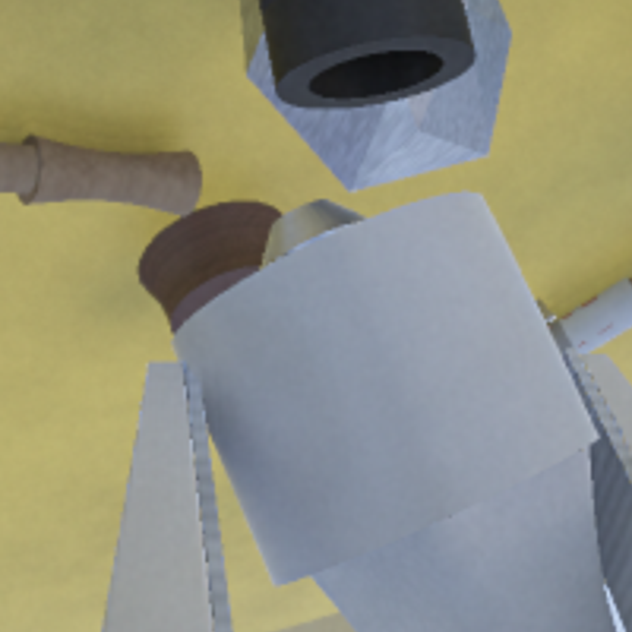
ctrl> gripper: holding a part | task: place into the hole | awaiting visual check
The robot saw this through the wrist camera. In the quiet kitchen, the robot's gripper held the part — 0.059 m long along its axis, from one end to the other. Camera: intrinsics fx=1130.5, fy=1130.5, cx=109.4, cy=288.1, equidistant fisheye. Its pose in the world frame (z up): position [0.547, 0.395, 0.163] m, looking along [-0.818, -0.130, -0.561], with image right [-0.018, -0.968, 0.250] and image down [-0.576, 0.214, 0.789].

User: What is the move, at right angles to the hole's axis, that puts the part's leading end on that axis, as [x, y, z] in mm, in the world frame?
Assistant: [-2.1, -9.9, 0.1]

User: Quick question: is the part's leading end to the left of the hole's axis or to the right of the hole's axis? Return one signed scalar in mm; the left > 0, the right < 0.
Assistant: 9

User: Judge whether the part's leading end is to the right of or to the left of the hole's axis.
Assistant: Left

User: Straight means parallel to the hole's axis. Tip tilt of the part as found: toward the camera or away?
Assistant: As found, the tip is tilted 3° away from the camera.

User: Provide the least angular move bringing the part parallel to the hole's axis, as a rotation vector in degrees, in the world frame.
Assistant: [-13, -8, -5]

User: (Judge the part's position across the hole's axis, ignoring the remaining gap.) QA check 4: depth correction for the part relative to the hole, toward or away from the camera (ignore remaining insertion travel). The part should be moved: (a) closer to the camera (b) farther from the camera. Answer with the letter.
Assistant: b

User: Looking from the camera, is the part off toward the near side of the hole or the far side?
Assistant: Near side

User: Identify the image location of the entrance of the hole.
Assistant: (376, 75)

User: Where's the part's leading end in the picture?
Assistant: (300, 214)

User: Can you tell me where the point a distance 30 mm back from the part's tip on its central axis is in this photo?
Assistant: (451, 545)

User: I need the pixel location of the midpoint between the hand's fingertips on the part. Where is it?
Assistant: (379, 392)

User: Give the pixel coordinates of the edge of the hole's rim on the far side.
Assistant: (377, 95)

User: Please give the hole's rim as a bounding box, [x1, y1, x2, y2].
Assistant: [308, 50, 443, 98]

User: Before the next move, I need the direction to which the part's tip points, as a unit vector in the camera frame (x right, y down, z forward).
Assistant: [-0.38, -0.89, 0.26]

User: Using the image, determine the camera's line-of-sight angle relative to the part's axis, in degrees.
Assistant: 76°

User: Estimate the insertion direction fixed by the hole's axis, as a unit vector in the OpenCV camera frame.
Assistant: [-0.13, -0.98, 0.16]

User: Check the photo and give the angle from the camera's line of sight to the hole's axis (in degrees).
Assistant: 72°

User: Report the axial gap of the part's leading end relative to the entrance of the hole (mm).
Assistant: 12 mm

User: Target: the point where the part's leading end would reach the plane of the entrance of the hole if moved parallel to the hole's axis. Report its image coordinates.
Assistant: (275, 76)

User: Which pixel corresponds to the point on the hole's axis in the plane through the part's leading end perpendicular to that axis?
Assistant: (402, 208)
